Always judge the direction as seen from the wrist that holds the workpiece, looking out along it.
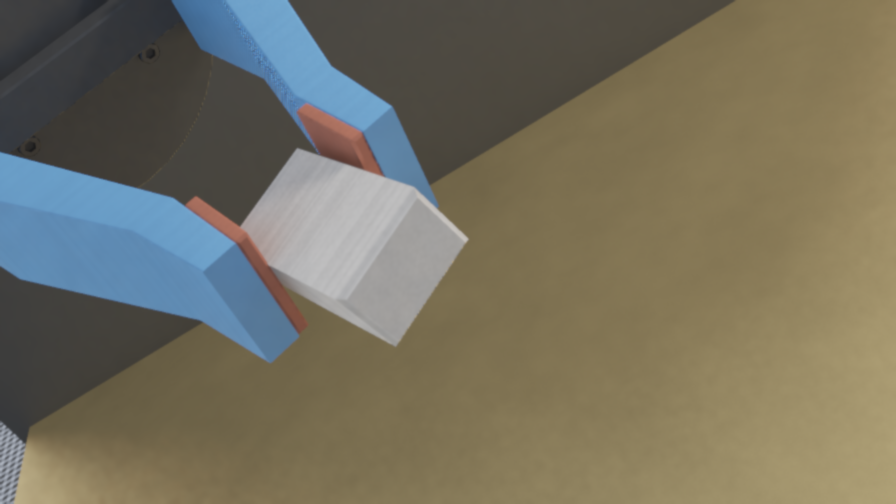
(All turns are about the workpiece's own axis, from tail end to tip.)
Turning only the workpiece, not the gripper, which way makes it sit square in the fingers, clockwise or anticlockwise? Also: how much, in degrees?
Anticlockwise, 13.8°
